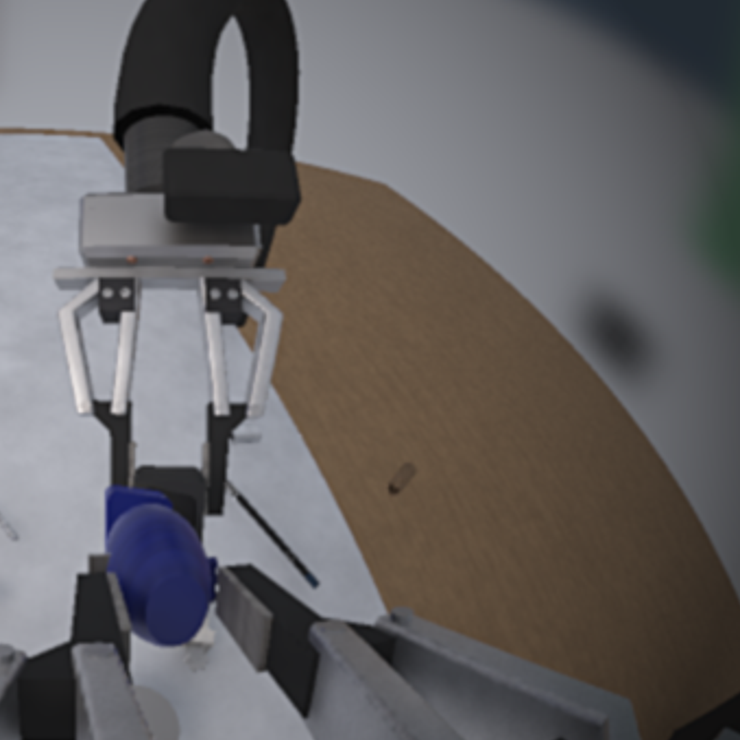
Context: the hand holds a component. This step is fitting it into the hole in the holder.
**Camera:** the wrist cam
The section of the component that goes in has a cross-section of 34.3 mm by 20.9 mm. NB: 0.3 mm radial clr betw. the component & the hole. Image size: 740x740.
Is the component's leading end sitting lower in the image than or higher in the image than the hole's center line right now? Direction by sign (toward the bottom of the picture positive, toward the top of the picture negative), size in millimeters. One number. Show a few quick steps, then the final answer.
Tip at [134, 532], hole at [168, 532]
Gap along the axis ≈ 23.4 mm
Pushed straight in, it lands at [136, 517]
Its miss has a component of 13.6 px toward the top of the picture
Scale that way ≈ 2.47 px/mm
Offset = 13.6 / 2.47 = 5.5 mm
Answer: -5.5

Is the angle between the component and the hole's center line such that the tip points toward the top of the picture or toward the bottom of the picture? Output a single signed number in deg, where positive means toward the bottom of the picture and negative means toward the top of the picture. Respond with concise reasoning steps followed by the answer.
Tip at [134, 532]
50 mm back along its center line: [160, 582]
If it were straight, that would be at [125, 580]
The difference has a component of 1.2 px toward the bottom of the picture
At about 3.69 px/mm, that's 1.2 / 3.69 = 0.3 mm
Its tail end leans asin(0.3 / 50) = 0° that way
Answer: 0

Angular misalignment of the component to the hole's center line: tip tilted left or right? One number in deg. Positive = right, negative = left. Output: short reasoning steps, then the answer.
Tip at [134, 532]
50 mm back along its center line: [160, 582]
If it were straight, that would be at [125, 580]
The difference has a component of 35.4 px right
At about 3.98 px/mm, that's 35.4 / 3.98 = 8.9 mm
Its tail end leans asin(8.9 / 50) = 10° that way, so its tip points left
Answer: -10

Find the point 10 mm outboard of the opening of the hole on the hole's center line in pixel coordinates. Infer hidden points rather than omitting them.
[168, 538]
